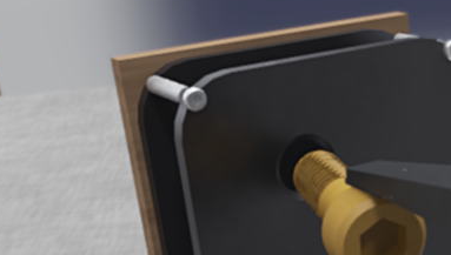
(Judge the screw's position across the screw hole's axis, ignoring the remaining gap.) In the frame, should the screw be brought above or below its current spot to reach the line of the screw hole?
Above
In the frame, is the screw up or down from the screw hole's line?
It's down from the line in the frame.
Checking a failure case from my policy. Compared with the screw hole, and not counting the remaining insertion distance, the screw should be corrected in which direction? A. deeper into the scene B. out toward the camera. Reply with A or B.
B
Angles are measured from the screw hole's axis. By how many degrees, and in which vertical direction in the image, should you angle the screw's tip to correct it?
10° down
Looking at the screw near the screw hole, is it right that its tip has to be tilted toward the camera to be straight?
Yes
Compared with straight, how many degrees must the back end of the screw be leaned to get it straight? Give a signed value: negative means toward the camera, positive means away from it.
+8°
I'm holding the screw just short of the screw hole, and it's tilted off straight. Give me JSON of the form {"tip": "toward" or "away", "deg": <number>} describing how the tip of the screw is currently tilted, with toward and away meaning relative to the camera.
{"tip": "away", "deg": 8}
